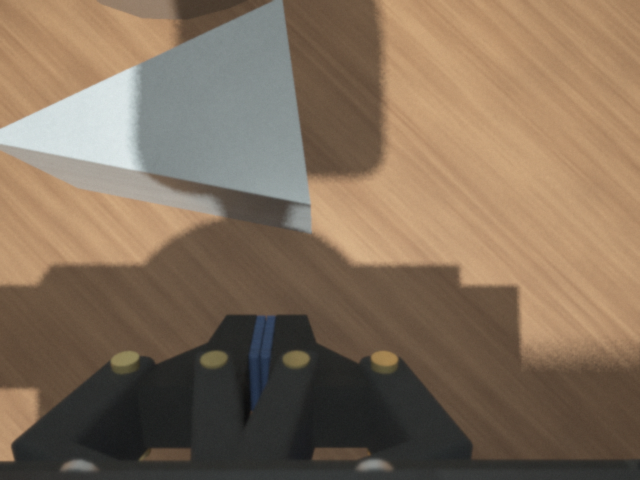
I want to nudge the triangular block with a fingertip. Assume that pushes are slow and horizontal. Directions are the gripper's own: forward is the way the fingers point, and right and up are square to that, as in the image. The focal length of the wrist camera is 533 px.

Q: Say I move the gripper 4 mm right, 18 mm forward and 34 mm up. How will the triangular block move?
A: It slides, and turns counterclockwise by about 25° (seen from above).

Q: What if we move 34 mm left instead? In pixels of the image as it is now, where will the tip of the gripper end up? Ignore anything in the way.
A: (109, 341)

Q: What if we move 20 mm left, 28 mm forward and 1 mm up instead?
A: (200, 282)

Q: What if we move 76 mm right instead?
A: (618, 340)
